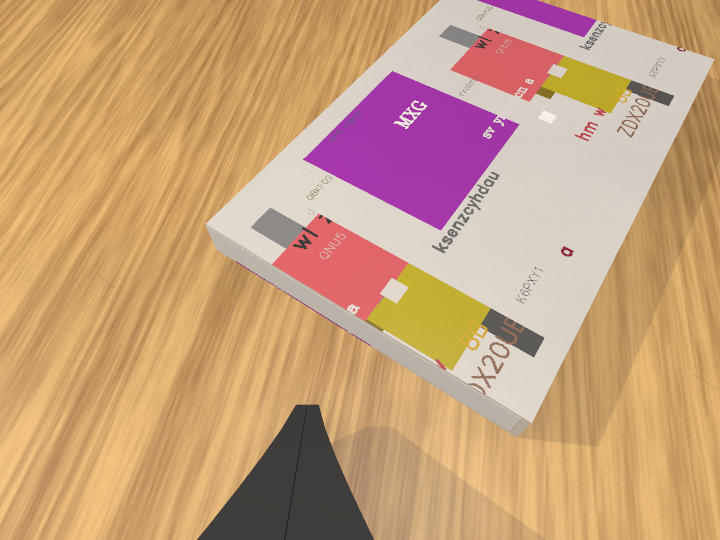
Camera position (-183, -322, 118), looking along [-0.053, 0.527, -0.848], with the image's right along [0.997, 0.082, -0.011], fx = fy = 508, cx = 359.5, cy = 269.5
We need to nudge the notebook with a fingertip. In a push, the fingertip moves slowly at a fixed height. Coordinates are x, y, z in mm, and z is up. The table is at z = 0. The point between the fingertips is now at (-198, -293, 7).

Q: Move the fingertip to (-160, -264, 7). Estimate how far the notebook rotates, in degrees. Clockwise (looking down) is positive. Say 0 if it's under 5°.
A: -9
